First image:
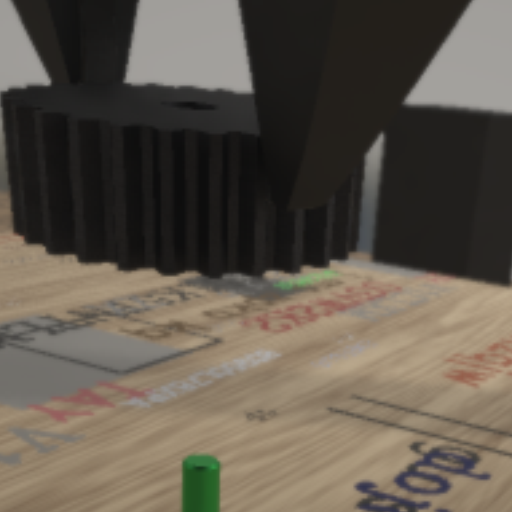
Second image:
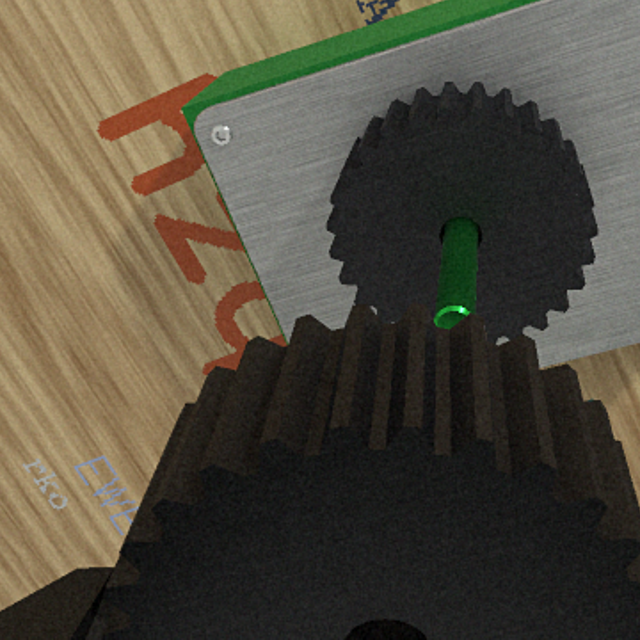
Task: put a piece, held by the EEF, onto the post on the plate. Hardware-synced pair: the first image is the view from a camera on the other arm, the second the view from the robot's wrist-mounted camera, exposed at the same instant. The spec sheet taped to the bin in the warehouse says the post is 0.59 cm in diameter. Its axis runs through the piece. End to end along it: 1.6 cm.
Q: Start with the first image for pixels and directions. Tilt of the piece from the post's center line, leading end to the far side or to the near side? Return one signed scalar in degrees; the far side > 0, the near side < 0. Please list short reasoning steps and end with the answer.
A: If it were straight, the piece would be seen about 81° from end-on
It's seen about 77° from end-on
Its back end leans 81 - 77 = 4° to the near side, so its leading end points to the far side
=> 4
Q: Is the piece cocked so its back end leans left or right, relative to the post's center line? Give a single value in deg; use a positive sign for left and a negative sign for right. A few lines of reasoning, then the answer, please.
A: Leading end at (190, 230)
10 mm back along its center line: (190, 153)
If it were straight, that would be at (191, 152)
The difference has a component of 1.1 px left
At about 7.58 px/mm, that's 1.1 / 7.58 = 0.1 mm
Its back end leans asin(0.1 / 10) = 1° that way, so its leading end points right
=> 1
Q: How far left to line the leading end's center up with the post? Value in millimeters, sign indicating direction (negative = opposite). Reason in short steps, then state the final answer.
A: Leading end at (190, 230), post at (201, 460)
Gap along the axis ≈ 32.6 mm
Pushed straight on, it lands at (188, 449)
Its miss has a component of 12.8 px left
Scale that way ≈ 6.56 px/mm
Offset = 12.8 / 6.56 = 2.0 mm
=> -2.0
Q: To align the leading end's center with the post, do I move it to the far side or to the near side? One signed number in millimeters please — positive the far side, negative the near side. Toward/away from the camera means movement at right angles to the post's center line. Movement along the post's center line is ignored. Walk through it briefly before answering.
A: The first image: leading end at (190, 230), post at (201, 460)
The second image: leading end at (396, 499), post at (454, 326)
Let g be the gap along the axis, d the offset away from the first image's camera, and s the offset to the right in the first image
s ≈ -2.0 mm
In the first image it looks 31.7 mm out along the axis: 0.93 g + 0.37 d = 31.7
In the second image it looks -4.5 mm across the axis (right is positive): -0.89 d + 0.45 s = -4.5
Solving: g = 32.5 mm, d = 4.0 mm
=> -4.0
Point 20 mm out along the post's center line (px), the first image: (203, 329)
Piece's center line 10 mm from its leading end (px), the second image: (390, 588)
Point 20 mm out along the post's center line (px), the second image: (447, 421)
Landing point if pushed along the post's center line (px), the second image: (422, 322)
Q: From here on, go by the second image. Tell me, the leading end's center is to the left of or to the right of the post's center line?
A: Left
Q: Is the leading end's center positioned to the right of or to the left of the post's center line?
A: Left
